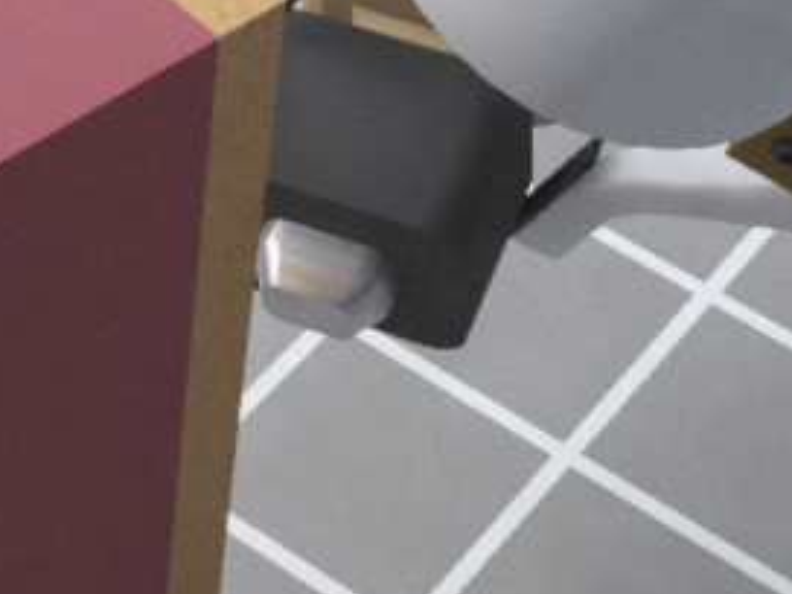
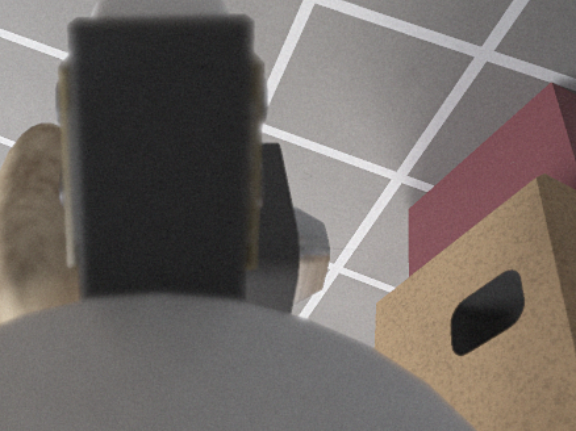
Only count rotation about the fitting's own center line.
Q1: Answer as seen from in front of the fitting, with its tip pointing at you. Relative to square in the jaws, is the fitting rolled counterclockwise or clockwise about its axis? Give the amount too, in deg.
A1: Counterclockwise, 25.0 degrees
